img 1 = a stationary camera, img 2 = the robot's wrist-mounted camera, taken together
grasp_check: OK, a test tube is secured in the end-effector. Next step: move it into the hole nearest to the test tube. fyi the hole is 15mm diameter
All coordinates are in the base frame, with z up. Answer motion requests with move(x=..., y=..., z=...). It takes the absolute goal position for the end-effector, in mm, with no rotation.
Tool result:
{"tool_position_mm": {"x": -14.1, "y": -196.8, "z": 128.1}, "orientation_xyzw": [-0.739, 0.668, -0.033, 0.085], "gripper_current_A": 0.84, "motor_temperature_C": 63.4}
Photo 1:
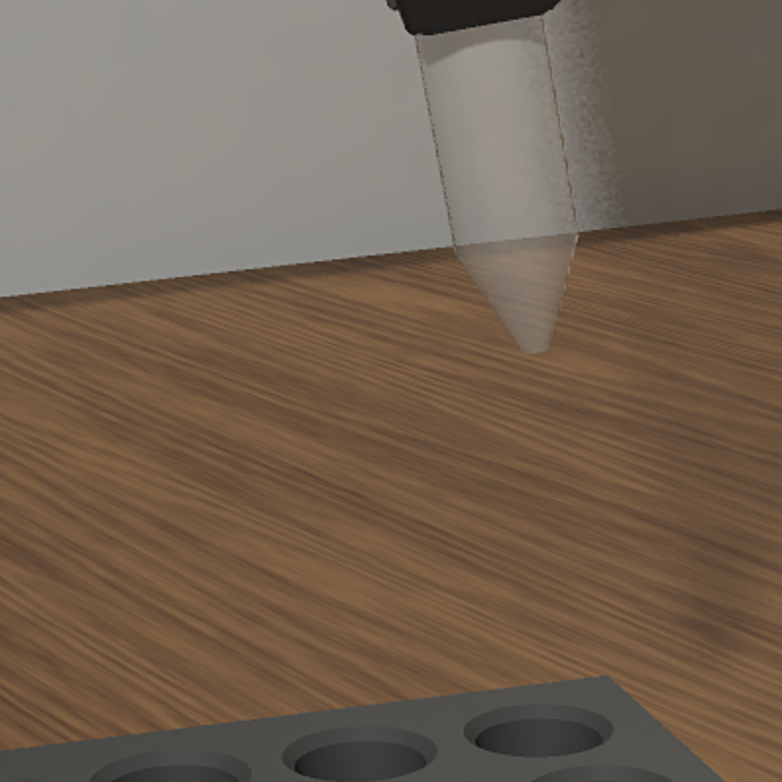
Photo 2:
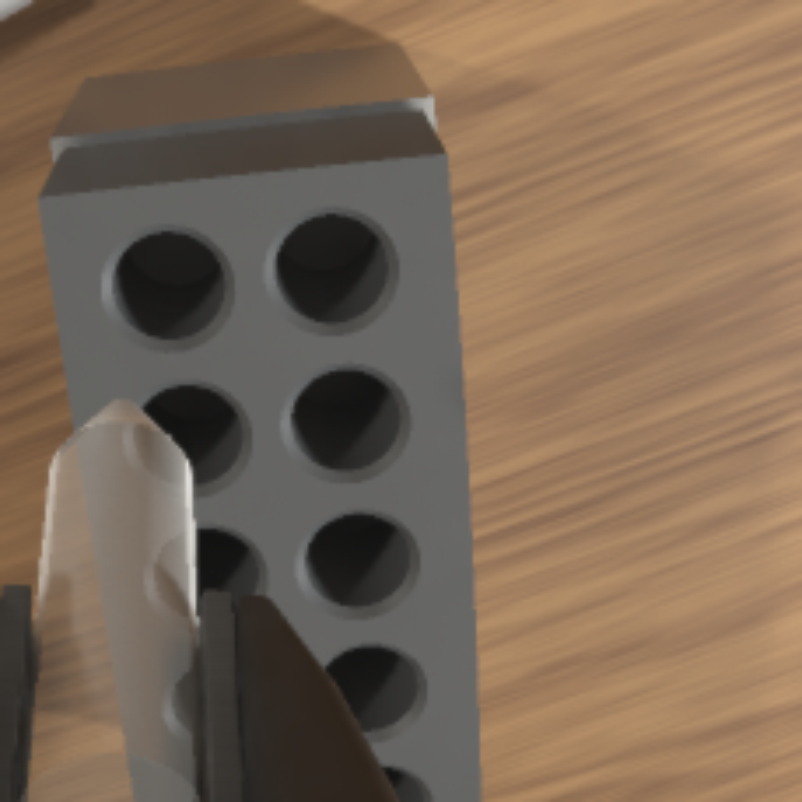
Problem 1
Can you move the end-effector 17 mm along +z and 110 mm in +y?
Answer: move(x=-14.1, y=-86.8, z=145.1)

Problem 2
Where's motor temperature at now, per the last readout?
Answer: 63.4 C
